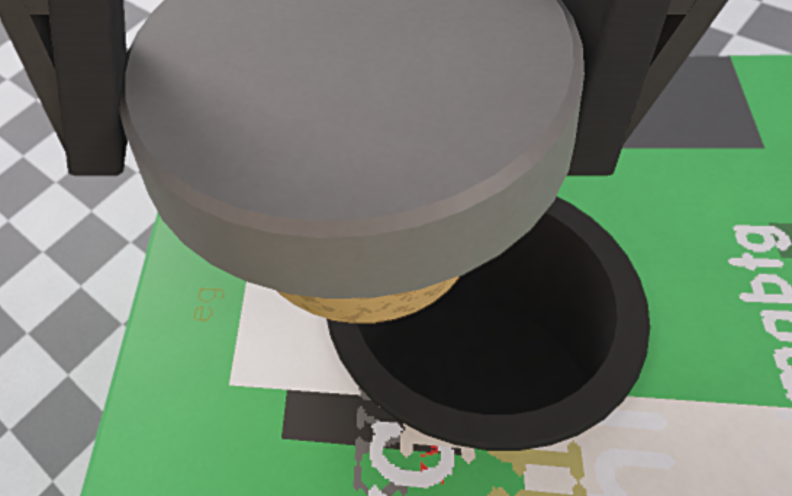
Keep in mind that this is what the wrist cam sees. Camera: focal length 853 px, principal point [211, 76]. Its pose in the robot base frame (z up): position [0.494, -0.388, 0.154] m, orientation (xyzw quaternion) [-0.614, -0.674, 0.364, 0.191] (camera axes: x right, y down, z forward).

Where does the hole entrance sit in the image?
[478, 293]
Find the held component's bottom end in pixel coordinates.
[359, 224]
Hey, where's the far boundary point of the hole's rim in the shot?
[468, 194]
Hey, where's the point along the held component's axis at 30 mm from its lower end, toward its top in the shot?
[337, 48]
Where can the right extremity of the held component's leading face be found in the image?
[473, 224]
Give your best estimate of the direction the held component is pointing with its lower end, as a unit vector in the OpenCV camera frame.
[0.19, 0.72, 0.66]
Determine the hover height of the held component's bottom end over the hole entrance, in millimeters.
15.3 mm
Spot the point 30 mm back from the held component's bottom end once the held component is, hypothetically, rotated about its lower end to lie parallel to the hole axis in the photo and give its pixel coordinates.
[337, 48]
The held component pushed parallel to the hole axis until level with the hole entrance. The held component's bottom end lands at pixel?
[367, 292]
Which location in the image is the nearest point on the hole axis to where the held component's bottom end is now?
[481, 223]
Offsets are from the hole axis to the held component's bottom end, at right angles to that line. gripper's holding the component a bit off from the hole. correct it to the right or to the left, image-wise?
to the right
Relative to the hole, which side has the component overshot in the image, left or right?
Left
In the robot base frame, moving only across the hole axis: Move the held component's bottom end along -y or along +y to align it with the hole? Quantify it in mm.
+y, 14.8 mm
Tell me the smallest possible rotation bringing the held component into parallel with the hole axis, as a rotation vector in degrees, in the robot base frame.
[0, 0, 0]
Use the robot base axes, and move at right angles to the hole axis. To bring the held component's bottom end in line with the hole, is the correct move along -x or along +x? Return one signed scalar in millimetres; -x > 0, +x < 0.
0.6
